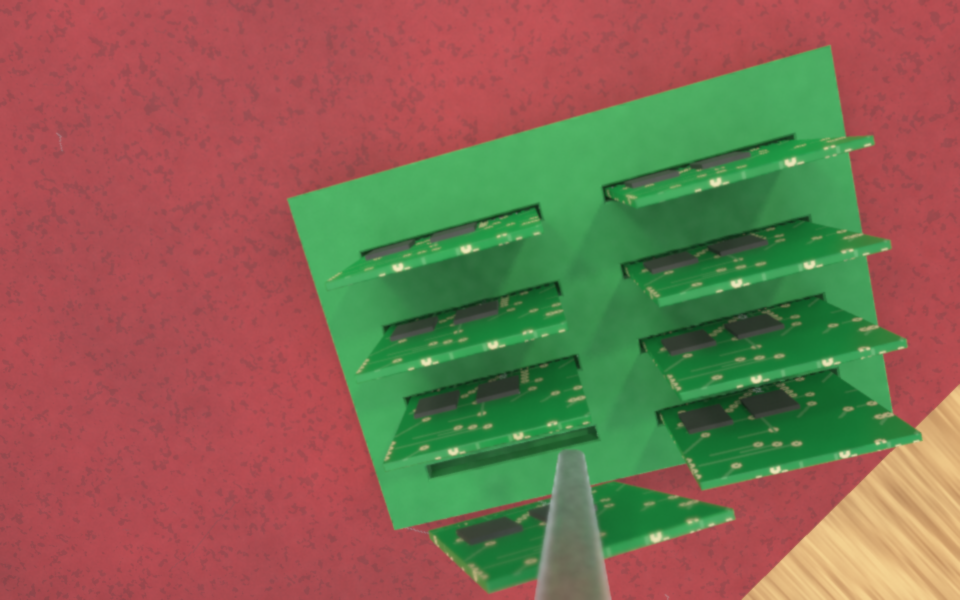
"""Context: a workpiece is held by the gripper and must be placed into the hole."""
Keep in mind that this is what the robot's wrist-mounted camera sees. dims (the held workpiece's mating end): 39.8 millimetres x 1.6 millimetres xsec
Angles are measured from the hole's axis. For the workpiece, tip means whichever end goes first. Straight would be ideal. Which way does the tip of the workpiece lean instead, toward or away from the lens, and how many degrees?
Away from the lens, 20°

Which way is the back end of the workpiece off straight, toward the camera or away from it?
Toward the camera, by 20°.

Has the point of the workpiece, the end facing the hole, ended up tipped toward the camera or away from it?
Away from it

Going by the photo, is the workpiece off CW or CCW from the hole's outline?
It's off 6° CW.

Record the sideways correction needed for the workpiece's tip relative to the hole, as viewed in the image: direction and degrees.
Right, 18°

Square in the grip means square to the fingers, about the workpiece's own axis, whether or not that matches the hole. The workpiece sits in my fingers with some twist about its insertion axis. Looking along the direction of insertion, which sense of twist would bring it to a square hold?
Clockwise

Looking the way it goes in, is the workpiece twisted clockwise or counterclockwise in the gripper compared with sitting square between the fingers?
It's twisted counterclockwise in the gripper.

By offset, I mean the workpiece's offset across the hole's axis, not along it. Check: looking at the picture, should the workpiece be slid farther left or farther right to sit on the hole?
Farther left

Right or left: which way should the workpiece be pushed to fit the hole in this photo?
It should be pushed to the left.
